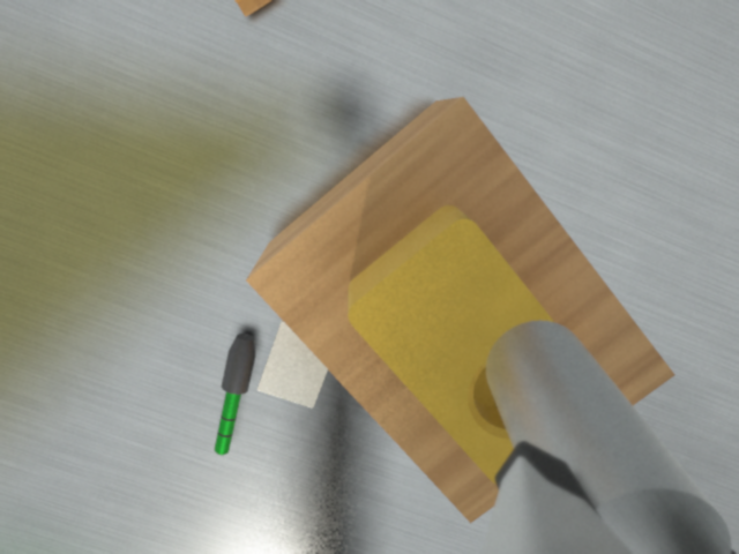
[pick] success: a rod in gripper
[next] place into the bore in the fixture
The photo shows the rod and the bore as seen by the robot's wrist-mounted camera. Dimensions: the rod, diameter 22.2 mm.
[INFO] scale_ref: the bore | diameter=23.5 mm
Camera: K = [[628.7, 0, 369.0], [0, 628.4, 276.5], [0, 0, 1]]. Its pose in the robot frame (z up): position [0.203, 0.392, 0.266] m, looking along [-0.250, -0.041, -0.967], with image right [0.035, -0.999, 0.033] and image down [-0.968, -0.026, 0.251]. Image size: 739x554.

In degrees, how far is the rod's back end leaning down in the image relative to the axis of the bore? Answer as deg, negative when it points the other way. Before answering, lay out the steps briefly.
Tip at (535, 367)
50 mm back along its center line: (622, 516)
If it were straight, that would be at (635, 501)
The difference has a component of 15.8 px down in the image
At about 6.04 px/mm, that's 15.8 / 6.04 = 2.6 mm
Its back end leans asin(2.6 / 50) = 3° that way, so its tip points up in the image
Answer: +3
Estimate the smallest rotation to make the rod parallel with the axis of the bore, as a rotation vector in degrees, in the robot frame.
[2, 3, 0]
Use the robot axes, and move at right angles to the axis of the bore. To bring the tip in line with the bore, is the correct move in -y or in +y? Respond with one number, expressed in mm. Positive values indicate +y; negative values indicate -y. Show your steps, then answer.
Move right ≈ 5.2 mm, along [0.04, -1.00, 0.00]
Move down in the image ≈ 21.7 mm, along [-1.00, -0.04, 0.00]
y: 5.2 × -1.0 + 21.7 × -0.04 = -6.1 mm
Answer: -6.1
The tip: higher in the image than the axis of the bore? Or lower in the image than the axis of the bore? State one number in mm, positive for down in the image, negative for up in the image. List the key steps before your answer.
Tip at (535, 367), bore at (516, 395)
Gap along the axis ≈ 31.5 mm
Pushed straight in, it lands at (502, 321)
Its miss has a component of 73.9 px up in the image
Scale that way ≈ 3.4 px/mm
Offset = 73.9 / 3.4 = 21.7 mm
Answer: -21.7
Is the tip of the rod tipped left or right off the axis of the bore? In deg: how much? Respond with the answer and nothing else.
2° right
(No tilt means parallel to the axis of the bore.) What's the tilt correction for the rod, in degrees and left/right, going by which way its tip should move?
2° left
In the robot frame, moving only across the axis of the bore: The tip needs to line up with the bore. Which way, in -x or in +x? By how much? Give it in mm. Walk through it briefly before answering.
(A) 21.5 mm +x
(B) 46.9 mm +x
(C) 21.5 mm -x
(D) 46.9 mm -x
Move right ≈ 5.2 mm, along [0.04, -1.00, 0.00]
Move down in the image ≈ 21.7 mm, along [-1.00, -0.04, 0.00]
x: 5.2 × 0.04 + 21.7 × -1.0 = -21.5 mm
Answer: C
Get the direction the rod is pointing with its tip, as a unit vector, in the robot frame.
[0.05, -0.03, -1.00]
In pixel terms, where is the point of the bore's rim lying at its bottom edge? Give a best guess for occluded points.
(514, 433)
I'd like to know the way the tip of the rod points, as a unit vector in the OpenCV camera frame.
[0.00, -0.30, 0.95]
